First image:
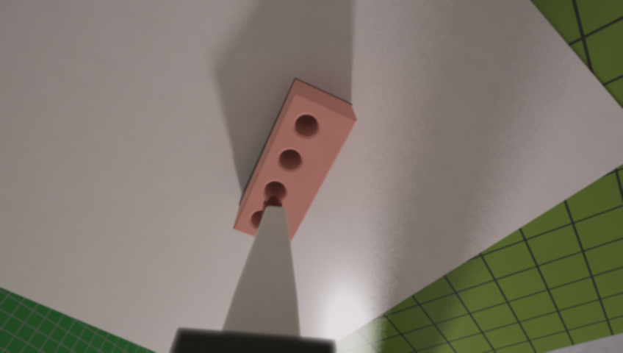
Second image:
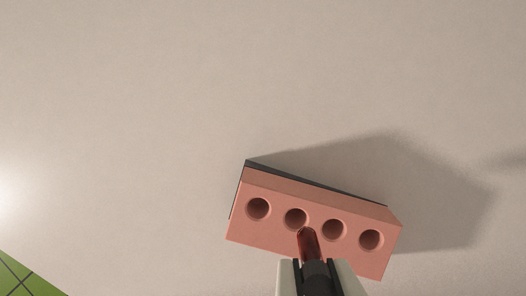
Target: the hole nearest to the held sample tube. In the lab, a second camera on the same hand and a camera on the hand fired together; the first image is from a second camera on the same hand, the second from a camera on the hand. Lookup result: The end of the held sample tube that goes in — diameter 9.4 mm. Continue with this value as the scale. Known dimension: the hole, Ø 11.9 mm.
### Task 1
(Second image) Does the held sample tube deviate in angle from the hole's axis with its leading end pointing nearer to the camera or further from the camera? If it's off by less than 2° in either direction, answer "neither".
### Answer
neither
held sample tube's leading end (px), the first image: x=273, y=195
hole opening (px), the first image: x=274, y=191
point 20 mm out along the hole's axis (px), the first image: x=272, y=210
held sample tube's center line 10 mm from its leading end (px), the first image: x=272, y=205
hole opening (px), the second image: x=295, y=219
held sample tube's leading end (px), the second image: x=304, y=228
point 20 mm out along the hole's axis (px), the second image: x=298, y=237
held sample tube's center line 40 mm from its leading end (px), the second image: x=314, y=273
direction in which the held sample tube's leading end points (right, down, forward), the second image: [0.02, -0.21, 0.98]
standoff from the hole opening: 10.8 mm
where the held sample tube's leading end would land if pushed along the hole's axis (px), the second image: x=302, y=219
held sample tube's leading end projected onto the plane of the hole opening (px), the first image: x=275, y=185
